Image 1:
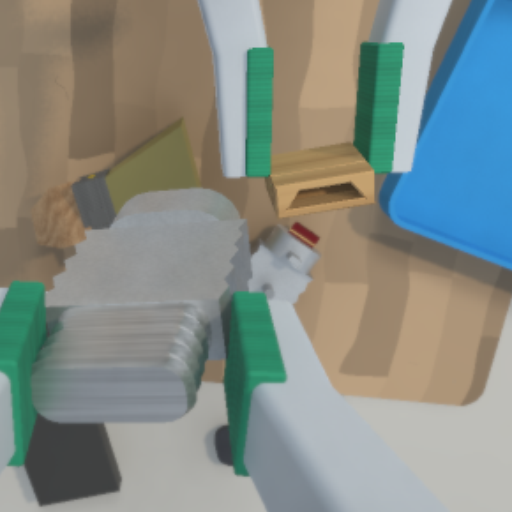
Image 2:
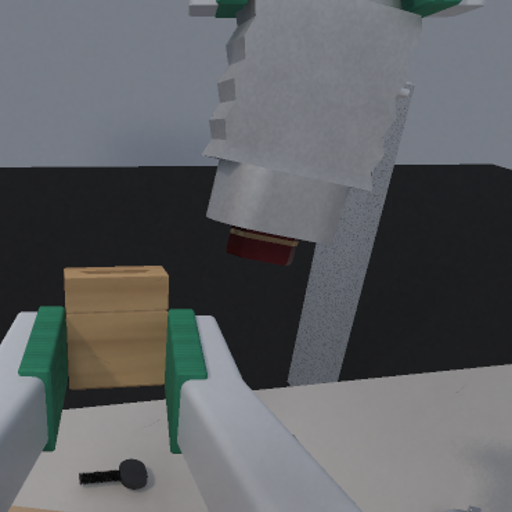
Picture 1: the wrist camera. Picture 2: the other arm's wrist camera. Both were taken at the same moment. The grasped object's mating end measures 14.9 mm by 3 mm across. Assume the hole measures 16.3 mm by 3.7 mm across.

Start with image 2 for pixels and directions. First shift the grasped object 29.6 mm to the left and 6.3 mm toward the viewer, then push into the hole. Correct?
Not yet. Tilt the grasped object's rear end 10° to the left and 5° toward the viewer, pivoting on its leading end. Then make that move, and push it straight in.
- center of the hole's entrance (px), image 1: [325, 195]
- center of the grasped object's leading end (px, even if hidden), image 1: [183, 218]
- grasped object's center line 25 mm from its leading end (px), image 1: [160, 271]
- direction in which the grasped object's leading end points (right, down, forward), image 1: [0.20, -0.57, 0.79]
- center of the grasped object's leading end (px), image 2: [260, 260]
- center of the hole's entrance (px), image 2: [115, 270]
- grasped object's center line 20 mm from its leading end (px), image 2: [288, 159]
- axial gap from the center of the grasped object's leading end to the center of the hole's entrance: 1.6 mm
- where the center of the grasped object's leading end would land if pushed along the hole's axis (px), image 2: [260, 267]
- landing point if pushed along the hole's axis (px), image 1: [183, 215]
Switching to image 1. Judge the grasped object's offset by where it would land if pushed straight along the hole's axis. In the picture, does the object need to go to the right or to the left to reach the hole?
It needs to go to the right.
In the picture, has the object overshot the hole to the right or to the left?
It has overshot to the left.
